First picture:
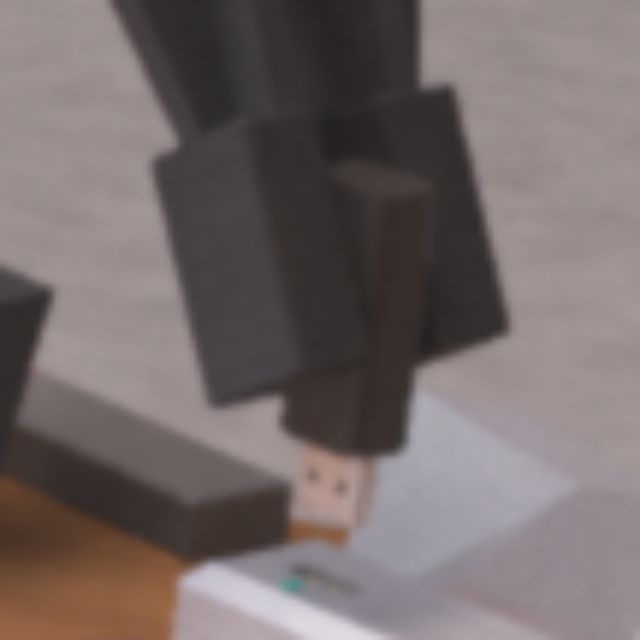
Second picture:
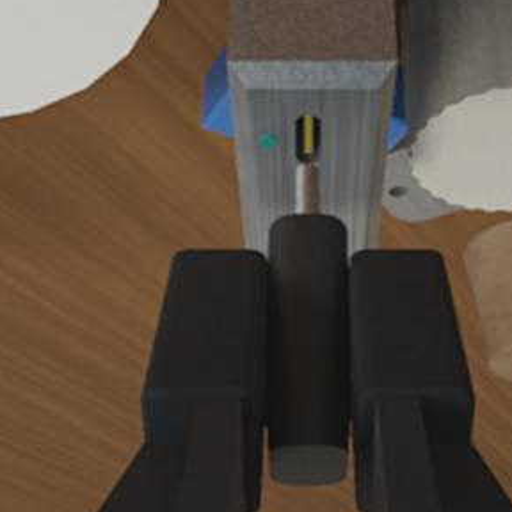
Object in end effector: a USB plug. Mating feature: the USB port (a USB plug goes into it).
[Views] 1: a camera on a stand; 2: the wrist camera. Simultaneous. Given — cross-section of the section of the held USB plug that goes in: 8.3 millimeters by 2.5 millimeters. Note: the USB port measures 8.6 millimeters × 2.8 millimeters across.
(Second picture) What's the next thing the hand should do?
It's lined up and straight, so guide it straight in.

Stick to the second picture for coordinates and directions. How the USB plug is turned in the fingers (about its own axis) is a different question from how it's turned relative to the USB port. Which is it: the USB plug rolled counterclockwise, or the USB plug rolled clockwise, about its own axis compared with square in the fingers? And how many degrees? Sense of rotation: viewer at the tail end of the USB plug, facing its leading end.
0 deg

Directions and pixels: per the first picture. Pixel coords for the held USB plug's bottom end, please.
(333, 515)

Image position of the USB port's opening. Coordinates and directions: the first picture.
(325, 579)

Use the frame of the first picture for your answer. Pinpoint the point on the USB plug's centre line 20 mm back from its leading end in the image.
(359, 296)

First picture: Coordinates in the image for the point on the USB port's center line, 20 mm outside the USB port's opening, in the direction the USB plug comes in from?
(351, 362)

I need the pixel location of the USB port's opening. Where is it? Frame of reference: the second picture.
(308, 140)

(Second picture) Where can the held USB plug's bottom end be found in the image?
(308, 185)

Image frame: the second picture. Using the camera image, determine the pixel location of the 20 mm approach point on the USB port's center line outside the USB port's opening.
(308, 304)

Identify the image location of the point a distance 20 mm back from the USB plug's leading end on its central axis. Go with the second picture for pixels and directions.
(308, 360)

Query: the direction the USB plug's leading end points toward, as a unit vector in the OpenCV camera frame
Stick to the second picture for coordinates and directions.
[0.00, -0.86, 0.52]

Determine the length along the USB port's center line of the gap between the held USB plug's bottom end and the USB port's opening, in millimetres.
6

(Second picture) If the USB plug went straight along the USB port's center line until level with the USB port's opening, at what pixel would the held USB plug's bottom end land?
(308, 140)

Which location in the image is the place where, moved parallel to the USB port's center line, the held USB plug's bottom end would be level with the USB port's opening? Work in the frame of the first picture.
(325, 579)
